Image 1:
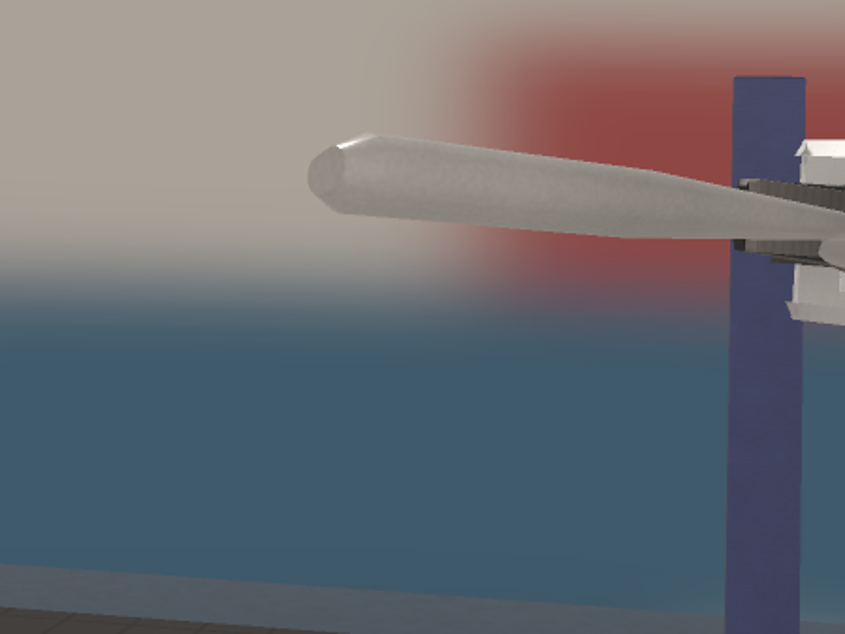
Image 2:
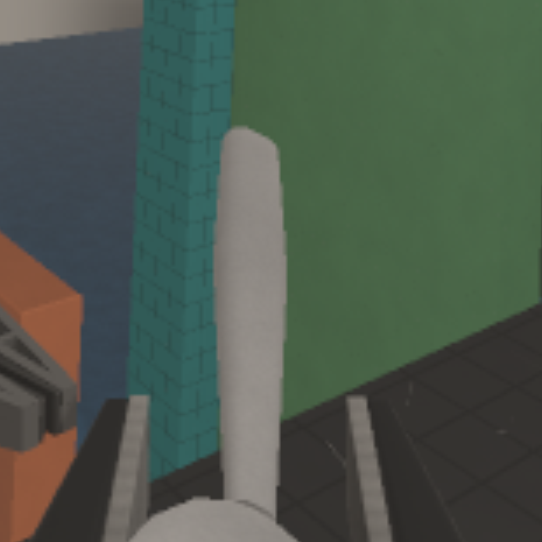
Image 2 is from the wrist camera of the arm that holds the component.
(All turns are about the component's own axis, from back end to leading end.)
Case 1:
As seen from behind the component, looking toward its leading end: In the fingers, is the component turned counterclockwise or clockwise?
clockwise
